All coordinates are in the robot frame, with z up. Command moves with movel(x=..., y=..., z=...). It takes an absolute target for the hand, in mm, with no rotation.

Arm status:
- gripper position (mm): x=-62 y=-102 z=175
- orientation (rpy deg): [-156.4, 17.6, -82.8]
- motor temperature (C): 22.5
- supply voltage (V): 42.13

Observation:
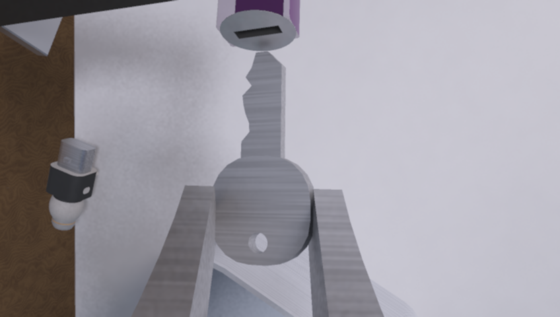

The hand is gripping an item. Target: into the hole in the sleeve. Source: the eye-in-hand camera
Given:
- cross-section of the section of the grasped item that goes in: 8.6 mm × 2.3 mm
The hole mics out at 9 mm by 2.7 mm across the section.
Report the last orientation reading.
[-156.4, 17.6, -82.8]
